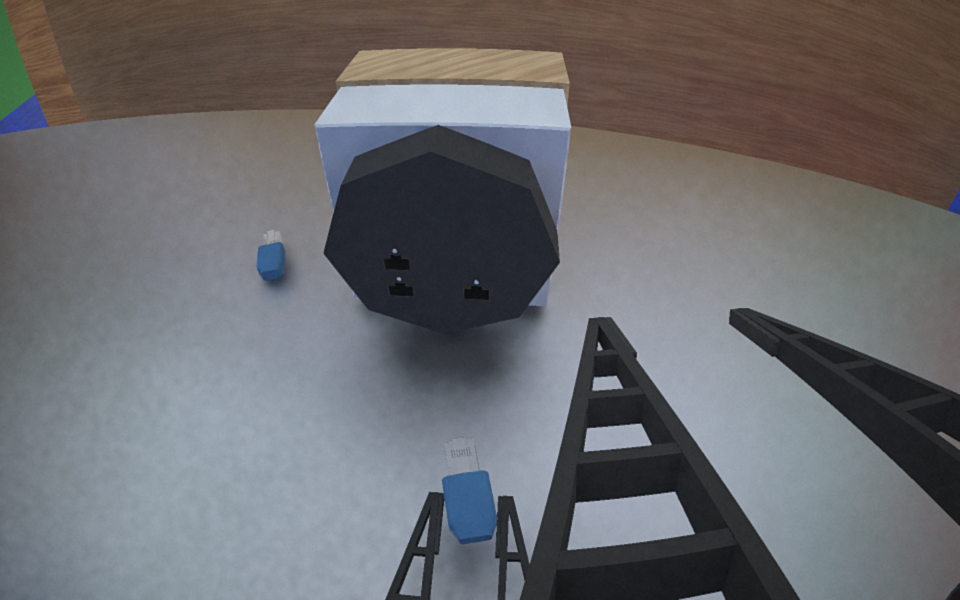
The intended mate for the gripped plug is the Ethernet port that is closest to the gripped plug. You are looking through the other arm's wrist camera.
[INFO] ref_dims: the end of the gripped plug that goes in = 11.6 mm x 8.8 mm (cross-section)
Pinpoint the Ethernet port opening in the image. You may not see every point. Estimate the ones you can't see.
(476, 294)
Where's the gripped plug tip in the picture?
(459, 444)
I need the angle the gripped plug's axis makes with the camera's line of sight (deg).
64
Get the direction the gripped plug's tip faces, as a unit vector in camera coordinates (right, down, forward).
[-0.17, -0.72, 0.68]
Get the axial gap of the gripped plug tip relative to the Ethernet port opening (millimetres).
78
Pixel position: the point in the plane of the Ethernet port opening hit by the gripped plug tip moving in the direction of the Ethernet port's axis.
(473, 299)
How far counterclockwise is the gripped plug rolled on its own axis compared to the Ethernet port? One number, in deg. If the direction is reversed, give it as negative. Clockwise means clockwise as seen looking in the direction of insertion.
2
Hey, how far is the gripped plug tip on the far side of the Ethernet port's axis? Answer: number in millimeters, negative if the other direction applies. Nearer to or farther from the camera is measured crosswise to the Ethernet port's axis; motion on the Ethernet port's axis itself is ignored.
4
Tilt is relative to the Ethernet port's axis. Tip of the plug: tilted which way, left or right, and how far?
13° to the left
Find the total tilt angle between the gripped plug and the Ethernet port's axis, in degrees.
13
